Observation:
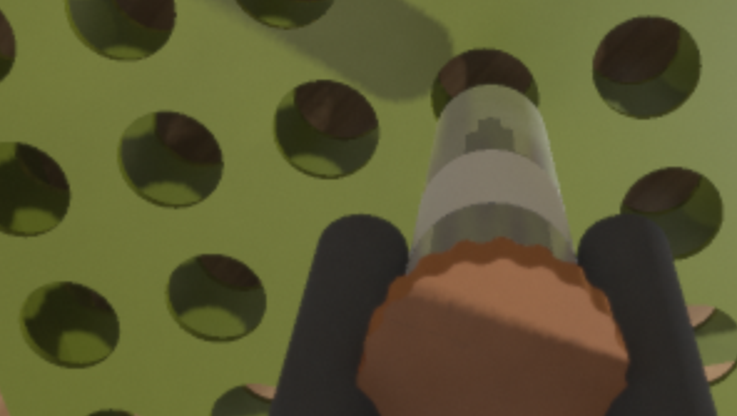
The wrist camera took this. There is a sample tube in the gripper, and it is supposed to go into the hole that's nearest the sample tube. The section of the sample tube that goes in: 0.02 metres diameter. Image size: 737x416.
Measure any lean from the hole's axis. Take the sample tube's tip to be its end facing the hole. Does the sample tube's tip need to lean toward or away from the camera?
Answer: It needs to lean toward the camera.
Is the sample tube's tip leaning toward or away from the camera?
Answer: It's leaning away from the camera.
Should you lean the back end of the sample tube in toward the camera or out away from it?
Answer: away
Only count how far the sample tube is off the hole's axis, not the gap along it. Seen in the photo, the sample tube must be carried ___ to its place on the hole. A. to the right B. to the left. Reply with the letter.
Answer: B
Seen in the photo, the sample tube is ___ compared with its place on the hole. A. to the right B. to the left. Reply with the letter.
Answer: A
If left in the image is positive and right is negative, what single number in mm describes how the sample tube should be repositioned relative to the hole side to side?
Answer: +1.2 mm
